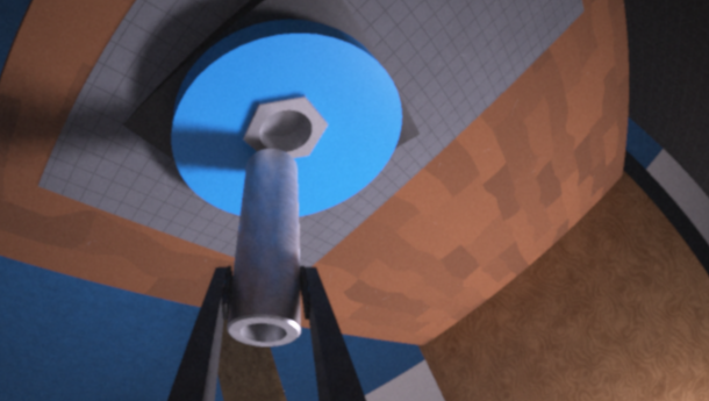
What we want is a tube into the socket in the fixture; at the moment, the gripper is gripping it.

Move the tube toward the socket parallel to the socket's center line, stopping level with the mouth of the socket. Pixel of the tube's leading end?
x=269, y=158
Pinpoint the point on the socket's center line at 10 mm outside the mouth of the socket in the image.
x=289, y=142
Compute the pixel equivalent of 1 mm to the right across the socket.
1.8
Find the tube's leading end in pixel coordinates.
x=271, y=169
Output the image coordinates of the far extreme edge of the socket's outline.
x=290, y=151
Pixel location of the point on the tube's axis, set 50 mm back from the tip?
x=268, y=234
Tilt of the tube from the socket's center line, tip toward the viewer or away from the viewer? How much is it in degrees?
Away, 5°
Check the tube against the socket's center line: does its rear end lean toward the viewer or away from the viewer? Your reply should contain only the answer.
Toward
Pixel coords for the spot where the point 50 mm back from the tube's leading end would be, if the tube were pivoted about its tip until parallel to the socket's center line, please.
x=286, y=237
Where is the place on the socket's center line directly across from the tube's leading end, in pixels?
x=289, y=142
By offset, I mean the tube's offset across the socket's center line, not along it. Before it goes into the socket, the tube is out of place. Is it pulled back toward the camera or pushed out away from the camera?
Pushed out
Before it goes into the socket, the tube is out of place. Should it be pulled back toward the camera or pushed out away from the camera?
Pulled back
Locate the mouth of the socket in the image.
x=286, y=132
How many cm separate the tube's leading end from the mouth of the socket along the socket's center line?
0.94 cm
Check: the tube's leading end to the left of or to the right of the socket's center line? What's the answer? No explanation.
Left
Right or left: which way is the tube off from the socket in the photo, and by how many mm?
Left, 13.4 mm
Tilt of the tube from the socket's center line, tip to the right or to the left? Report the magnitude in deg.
Right, 9°
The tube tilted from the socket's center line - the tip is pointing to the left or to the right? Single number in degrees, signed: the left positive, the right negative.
-9
